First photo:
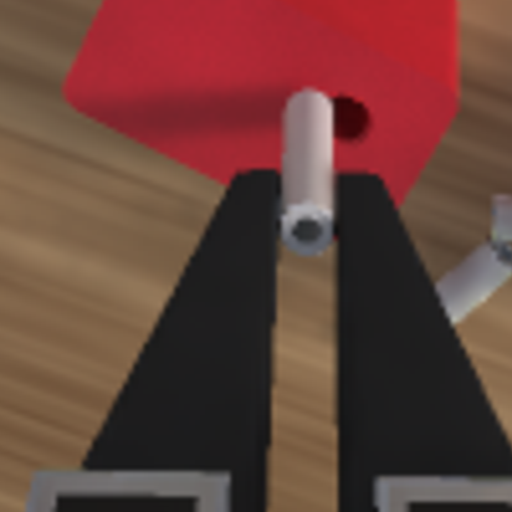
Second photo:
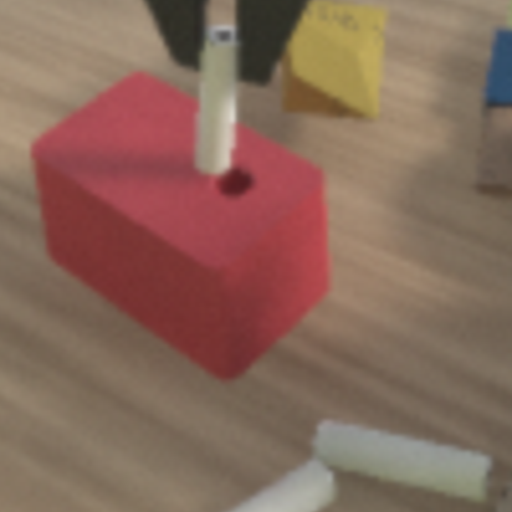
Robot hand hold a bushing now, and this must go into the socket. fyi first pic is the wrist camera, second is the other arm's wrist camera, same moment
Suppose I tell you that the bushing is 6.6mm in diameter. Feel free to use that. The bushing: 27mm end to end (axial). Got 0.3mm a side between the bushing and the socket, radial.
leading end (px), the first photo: (308, 112)
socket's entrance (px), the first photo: (342, 120)
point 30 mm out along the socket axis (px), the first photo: (316, 274)
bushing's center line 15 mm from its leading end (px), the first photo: (308, 171)
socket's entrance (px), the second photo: (233, 180)
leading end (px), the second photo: (212, 162)
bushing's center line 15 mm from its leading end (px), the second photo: (218, 93)
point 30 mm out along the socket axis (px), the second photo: (222, 46)
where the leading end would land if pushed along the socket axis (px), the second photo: (213, 169)
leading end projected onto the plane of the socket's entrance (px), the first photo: (310, 105)
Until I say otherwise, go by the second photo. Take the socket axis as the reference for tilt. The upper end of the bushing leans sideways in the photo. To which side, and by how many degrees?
Right, 9°
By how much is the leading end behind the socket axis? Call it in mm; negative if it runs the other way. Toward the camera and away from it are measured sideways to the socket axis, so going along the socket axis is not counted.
+3.5
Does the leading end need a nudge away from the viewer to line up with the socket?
no
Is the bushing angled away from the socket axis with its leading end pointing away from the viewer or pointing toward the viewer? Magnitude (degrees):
3° toward
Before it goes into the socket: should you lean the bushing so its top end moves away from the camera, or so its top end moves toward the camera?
toward
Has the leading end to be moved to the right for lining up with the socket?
yes
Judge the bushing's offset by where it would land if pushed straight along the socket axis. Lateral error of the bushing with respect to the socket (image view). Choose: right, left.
Left
